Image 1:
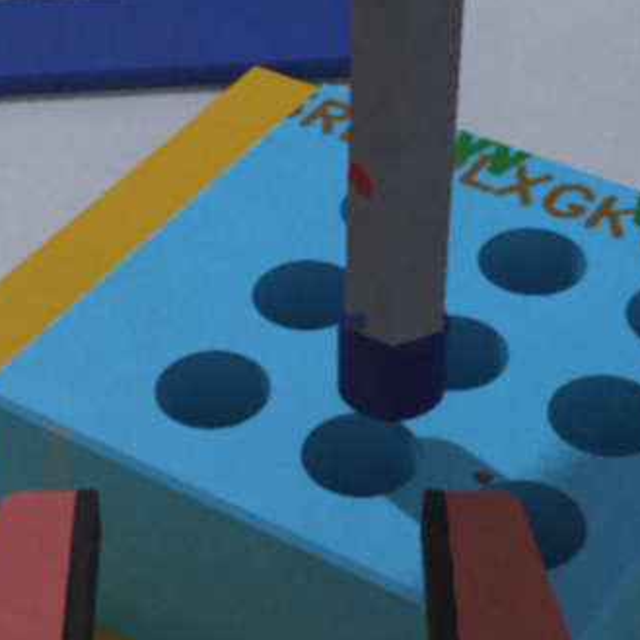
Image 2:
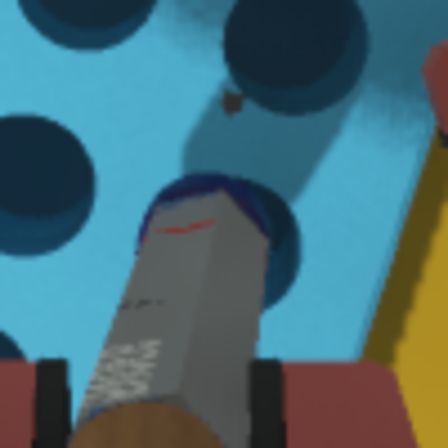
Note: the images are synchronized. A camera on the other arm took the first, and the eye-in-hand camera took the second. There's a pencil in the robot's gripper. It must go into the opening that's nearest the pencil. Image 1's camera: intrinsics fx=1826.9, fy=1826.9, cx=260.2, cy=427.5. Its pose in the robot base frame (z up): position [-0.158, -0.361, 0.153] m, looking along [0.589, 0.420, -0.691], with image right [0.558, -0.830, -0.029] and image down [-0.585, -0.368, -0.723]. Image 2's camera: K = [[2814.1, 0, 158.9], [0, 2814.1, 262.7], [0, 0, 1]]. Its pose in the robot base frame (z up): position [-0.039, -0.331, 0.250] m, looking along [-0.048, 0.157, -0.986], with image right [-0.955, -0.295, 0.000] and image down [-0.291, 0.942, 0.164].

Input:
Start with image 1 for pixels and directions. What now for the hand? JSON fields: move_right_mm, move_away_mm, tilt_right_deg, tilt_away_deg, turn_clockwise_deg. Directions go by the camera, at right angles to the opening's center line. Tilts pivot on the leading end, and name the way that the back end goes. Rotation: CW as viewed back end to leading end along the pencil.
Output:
{"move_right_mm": -2.6, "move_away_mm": -1.4, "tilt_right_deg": -1, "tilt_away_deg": -3, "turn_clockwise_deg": 0}
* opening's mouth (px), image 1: (361, 454)
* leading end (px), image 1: (390, 394)
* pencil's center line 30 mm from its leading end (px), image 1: (403, 103)
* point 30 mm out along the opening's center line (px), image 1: (364, 189)
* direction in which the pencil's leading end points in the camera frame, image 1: [0.01, 0.76, 0.65]
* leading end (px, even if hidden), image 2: (206, 234)
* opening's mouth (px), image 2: (230, 249)
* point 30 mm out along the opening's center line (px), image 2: (241, 320)
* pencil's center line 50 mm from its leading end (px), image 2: (175, 367)
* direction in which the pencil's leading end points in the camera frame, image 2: [0.05, -0.16, 0.99]
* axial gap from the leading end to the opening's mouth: 6 mm
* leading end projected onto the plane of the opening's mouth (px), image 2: (205, 221)
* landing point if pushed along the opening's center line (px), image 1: (389, 444)
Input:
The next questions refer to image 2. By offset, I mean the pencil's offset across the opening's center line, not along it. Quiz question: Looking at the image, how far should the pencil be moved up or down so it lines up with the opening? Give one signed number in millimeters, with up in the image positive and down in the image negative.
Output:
-2 mm
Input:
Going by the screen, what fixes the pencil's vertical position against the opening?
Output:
Bring it lower
